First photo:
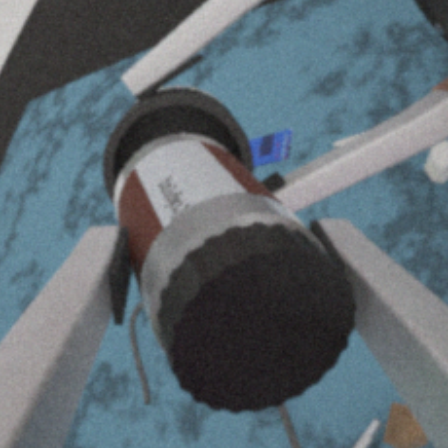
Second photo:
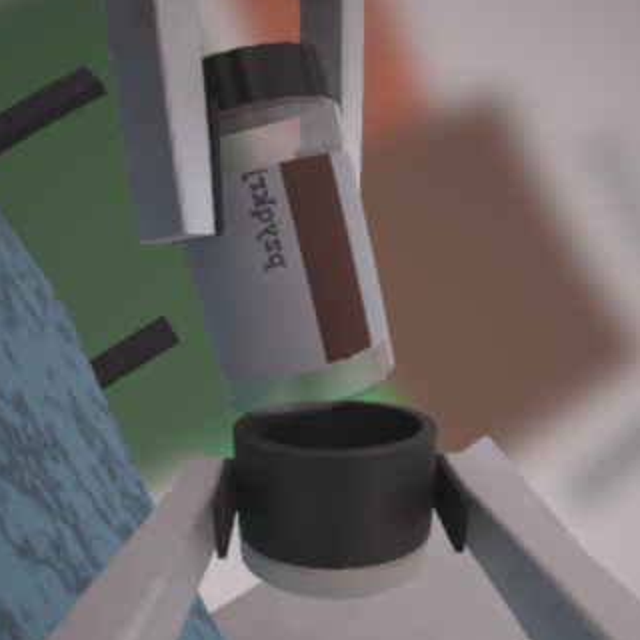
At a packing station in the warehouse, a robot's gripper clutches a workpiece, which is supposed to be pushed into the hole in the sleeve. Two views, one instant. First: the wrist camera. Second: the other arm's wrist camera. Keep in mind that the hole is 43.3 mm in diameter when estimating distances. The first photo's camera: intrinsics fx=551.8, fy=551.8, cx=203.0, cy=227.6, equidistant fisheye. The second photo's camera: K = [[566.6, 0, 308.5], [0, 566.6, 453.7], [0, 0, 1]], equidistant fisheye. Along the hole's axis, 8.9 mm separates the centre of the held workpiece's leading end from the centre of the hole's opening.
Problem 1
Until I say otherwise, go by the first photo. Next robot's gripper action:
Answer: Swing the workpiece's tail end 13.0° left and 6.1° toward the top of the picture, pivoting on its leading end. Move the workpiece 6.4 mm toward the top of the picture. Then push it straight in.
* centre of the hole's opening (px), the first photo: (178, 170)
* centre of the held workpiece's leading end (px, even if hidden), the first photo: (179, 196)
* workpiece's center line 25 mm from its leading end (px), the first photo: (199, 228)
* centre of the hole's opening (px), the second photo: (334, 422)
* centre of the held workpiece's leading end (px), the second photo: (311, 384)
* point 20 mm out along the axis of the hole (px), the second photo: (334, 341)
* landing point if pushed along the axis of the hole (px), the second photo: (312, 419)
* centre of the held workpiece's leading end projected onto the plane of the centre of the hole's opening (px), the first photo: (179, 188)
